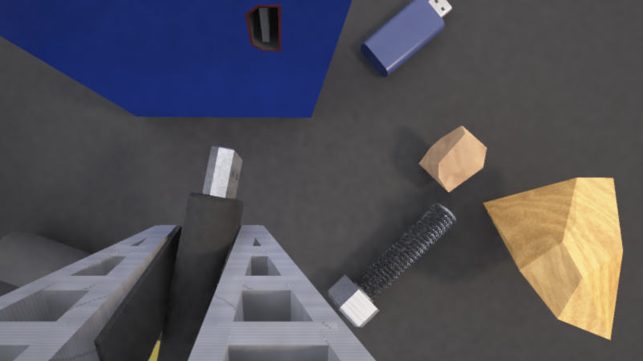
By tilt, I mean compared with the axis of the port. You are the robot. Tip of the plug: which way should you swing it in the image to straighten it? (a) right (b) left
b
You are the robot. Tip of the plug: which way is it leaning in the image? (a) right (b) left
a
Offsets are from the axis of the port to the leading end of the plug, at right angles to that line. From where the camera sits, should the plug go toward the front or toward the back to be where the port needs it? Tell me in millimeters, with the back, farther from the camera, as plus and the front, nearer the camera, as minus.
-5.7 mm
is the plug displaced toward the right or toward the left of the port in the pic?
toward the left
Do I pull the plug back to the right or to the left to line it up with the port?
right
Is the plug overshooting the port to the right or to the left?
left
